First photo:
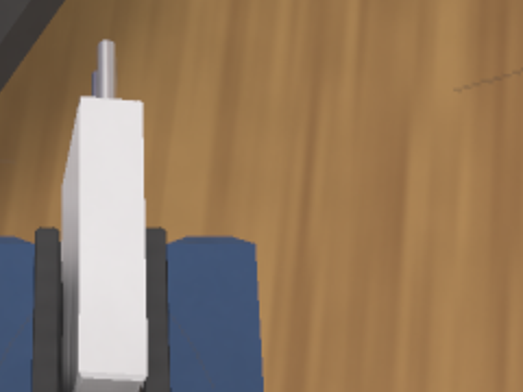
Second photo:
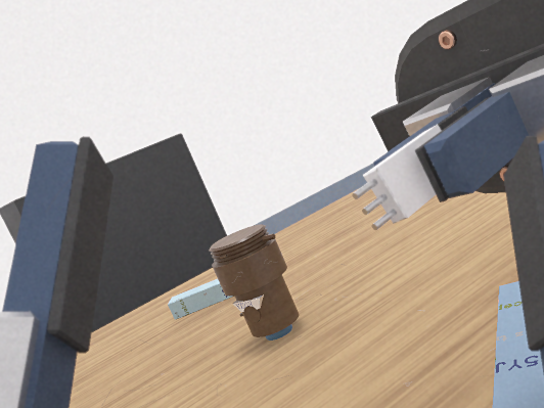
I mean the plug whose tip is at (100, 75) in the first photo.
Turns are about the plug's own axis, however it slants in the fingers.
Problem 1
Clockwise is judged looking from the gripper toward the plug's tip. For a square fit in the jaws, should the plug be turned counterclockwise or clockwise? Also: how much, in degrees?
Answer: Counterclockwise, 8°
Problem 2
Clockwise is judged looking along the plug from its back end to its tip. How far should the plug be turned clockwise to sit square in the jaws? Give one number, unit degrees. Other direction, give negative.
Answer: -8
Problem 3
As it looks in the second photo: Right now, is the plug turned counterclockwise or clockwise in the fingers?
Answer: Counterclockwise
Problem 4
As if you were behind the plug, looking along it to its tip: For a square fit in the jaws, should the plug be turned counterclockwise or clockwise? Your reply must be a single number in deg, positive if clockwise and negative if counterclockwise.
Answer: -8
